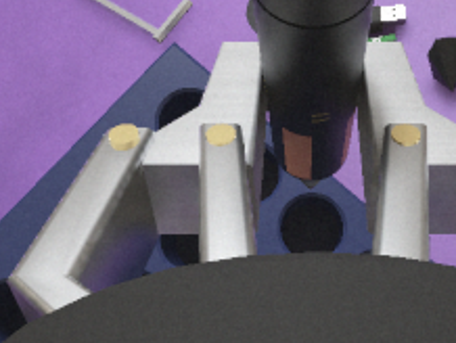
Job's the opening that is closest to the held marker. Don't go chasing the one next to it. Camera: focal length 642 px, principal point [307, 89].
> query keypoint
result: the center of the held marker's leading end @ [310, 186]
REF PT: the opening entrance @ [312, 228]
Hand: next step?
Swing the held marker's tail end 9° toward the bottom of the picture, pivoting on its leading end. Shift the held marker 9.6 mm toward the bottom of the picture. Then guide it straight in.
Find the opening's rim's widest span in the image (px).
64 px
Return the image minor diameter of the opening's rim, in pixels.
63 px
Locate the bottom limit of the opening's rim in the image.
[312, 260]
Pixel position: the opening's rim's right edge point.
[343, 228]
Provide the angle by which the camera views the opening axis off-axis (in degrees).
4°
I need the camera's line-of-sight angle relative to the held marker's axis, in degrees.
17°
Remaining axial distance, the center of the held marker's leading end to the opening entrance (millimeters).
Unclear when looking along the axis: roughly 29 to 53 mm. A side view would settle it.
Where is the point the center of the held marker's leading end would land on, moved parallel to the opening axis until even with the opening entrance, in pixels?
[309, 200]
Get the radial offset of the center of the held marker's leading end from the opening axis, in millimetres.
9.7 mm
